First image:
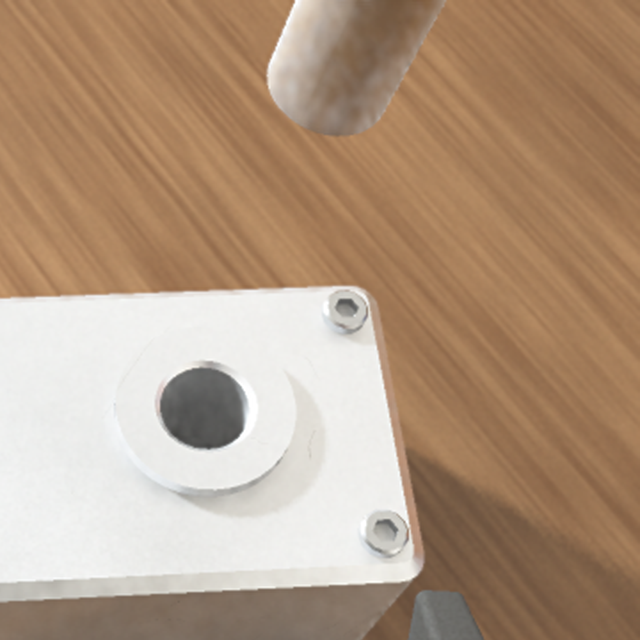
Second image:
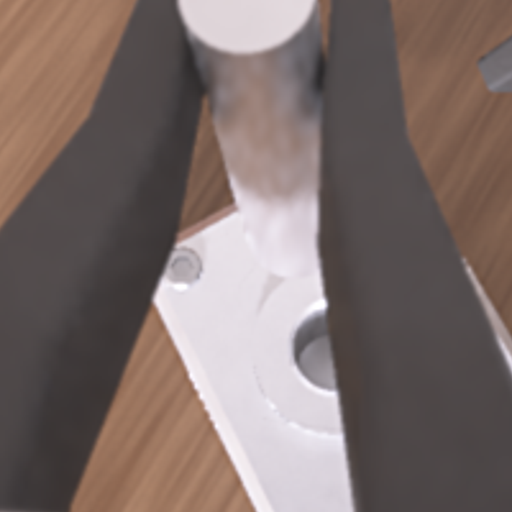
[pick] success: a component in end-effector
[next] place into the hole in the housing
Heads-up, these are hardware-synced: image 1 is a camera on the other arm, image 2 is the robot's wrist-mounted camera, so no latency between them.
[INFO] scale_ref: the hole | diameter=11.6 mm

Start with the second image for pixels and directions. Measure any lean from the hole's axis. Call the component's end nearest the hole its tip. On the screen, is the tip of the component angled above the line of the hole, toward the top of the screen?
No
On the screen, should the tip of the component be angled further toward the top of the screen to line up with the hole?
Yes
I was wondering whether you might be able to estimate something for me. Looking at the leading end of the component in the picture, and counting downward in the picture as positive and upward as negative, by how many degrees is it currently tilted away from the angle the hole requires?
+5°
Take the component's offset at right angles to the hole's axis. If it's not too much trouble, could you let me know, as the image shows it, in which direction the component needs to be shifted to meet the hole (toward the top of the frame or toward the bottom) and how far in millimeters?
Toward the bottom of the frame, 1.7 mm
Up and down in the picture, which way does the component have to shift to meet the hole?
Down
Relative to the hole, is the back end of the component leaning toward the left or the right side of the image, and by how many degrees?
Toward the left side, 3 degrees
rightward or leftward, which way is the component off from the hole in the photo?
leftward
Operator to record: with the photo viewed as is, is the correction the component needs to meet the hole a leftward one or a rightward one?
Rightward
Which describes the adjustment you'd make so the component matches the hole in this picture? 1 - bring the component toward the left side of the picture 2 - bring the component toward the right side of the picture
2
